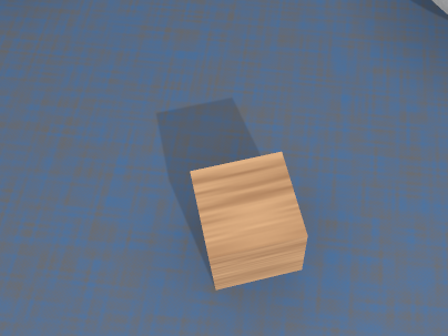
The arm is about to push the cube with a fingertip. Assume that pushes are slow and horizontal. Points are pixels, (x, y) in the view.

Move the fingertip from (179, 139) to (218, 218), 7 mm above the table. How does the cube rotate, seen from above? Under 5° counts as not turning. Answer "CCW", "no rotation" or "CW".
CCW
